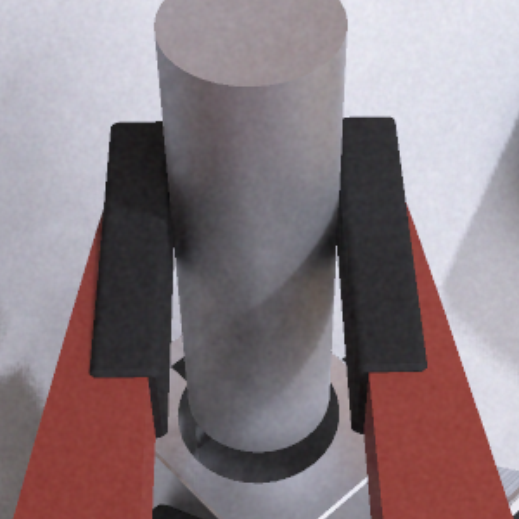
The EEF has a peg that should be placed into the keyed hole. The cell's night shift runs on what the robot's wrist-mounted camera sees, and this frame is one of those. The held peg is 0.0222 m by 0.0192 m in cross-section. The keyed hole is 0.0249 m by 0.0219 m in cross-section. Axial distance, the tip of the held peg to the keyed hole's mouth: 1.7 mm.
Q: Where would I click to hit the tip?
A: (258, 391)
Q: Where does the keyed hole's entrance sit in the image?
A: (258, 412)
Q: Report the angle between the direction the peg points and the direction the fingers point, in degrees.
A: 90°
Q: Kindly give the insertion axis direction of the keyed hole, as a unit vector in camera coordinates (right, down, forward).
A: [0.05, 0.65, 0.75]
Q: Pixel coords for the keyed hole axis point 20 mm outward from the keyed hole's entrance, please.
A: (252, 322)
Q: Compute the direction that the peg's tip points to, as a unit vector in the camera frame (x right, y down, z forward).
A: [0.02, 0.67, 0.74]
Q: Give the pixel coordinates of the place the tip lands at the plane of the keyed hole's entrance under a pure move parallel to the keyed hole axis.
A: (259, 398)
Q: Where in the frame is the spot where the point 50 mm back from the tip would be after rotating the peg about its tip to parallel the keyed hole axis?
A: (240, 125)
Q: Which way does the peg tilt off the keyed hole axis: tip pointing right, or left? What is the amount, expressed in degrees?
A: left, 2°
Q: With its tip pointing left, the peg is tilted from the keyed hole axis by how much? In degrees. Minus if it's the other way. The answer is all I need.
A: +2
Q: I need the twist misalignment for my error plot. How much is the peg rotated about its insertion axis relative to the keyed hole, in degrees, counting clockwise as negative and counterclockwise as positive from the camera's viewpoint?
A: -41°
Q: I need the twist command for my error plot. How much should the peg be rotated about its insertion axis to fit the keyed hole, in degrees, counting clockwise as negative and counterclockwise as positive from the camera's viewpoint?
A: 41°
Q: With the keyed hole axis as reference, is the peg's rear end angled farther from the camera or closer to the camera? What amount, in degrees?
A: farther, 1°
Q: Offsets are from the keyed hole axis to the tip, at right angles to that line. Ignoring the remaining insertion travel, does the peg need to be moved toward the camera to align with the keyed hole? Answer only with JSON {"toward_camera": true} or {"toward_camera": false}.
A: {"toward_camera": true}
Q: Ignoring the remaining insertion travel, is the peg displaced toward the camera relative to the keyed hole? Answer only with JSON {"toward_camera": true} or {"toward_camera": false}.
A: {"toward_camera": false}
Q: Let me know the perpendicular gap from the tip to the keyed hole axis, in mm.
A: 2 mm
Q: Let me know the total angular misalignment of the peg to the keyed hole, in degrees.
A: 2°
